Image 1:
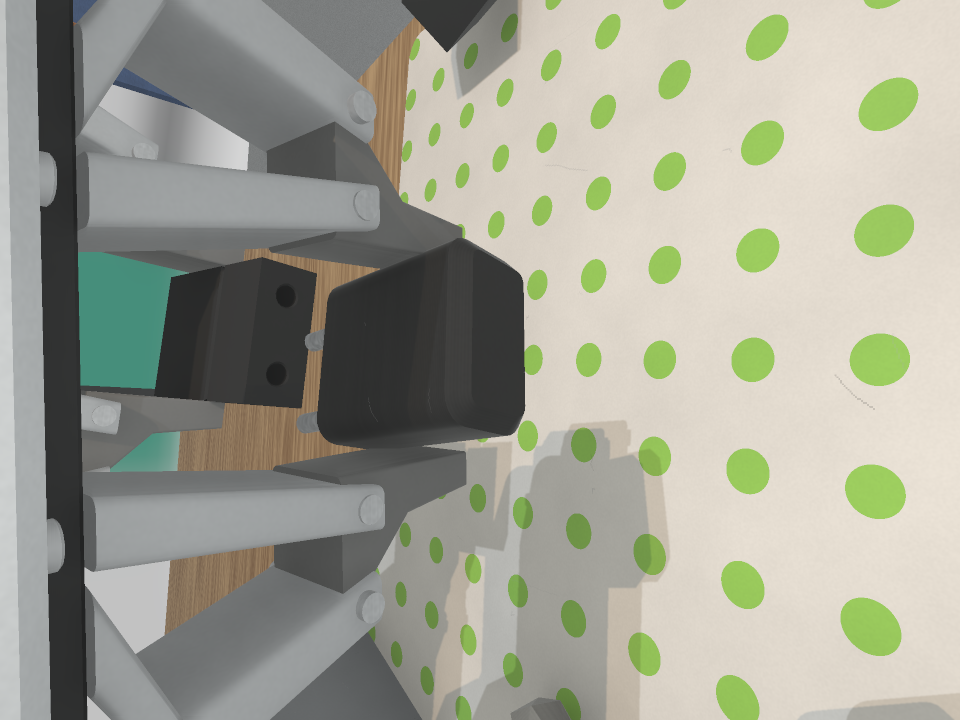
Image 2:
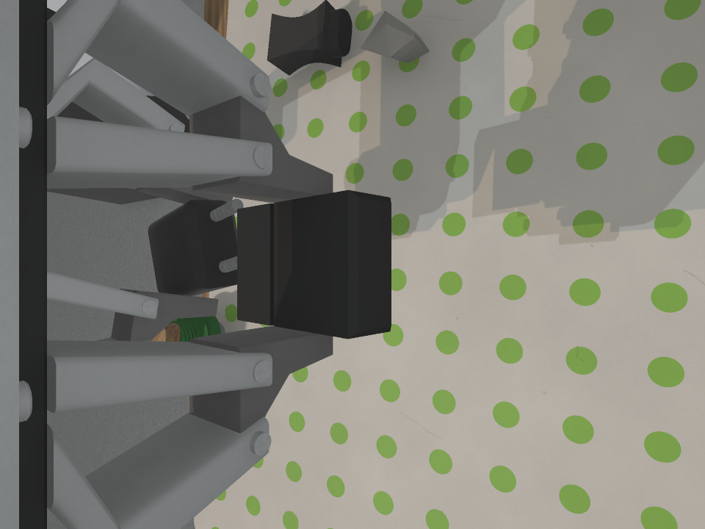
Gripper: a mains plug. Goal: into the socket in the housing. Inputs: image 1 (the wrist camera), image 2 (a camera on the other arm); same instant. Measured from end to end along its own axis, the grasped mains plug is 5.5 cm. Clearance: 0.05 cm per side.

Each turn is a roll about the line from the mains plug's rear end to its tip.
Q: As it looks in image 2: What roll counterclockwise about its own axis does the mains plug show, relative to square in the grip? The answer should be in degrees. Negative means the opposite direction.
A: 14.3
